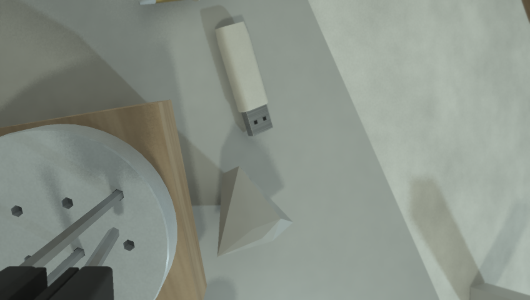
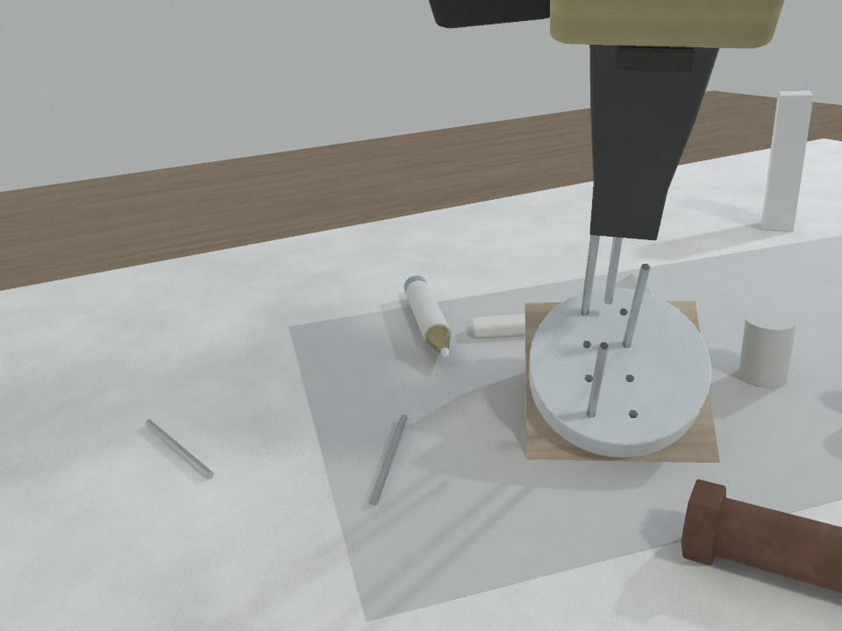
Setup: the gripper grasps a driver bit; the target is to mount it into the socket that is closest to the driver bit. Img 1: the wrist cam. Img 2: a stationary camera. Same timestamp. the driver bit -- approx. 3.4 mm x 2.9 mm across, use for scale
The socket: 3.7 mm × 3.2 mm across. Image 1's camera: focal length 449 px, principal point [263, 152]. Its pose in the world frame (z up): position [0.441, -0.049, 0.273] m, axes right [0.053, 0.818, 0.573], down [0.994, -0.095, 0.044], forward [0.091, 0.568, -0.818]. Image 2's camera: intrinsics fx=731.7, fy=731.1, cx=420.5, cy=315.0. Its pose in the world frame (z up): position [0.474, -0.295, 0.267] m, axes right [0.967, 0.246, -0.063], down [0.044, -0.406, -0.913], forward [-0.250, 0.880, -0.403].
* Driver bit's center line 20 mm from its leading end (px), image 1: [96, 260]
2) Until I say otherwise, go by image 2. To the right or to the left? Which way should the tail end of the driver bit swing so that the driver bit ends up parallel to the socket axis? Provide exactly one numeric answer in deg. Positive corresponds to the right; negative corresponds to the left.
+1.2
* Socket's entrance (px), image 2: [623, 312]
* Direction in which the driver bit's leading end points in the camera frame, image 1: [-0.12, -0.15, 0.98]
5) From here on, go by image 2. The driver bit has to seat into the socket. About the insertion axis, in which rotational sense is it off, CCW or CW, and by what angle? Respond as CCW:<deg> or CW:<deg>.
CW:9.0
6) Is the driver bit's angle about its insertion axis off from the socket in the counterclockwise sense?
No.
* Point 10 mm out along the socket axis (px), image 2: [626, 299]
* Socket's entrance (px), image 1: [128, 245]
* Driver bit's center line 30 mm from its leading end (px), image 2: [615, 251]
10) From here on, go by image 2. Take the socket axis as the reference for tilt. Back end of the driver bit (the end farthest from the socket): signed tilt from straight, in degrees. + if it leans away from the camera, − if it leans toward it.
6.5°
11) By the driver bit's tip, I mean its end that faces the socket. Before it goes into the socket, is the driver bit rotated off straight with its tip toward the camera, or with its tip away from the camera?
It's rotated with its tip toward the camera.
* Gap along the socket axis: 8.5 mm
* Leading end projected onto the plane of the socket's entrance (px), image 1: [123, 223]
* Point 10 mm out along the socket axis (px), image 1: [118, 258]
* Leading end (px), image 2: [608, 301]
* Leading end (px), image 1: [113, 232]
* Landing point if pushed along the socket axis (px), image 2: [606, 312]
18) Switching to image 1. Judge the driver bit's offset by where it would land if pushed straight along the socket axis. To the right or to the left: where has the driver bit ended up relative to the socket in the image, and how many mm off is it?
To the left, 1.4 mm
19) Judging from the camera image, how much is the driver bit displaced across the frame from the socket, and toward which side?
1.4 mm toward the left
